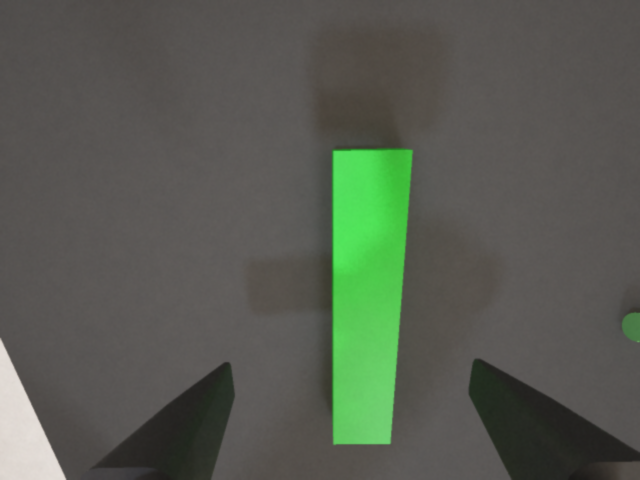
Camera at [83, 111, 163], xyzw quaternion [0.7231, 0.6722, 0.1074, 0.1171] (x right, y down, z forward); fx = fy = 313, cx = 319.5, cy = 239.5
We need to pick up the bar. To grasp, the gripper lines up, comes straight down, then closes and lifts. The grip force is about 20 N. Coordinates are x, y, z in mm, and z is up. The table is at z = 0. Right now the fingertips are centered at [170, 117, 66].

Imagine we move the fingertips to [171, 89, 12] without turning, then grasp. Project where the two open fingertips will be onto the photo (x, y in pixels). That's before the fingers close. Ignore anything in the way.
[210, 309] and [374, 307]

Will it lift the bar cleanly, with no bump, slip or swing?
No.
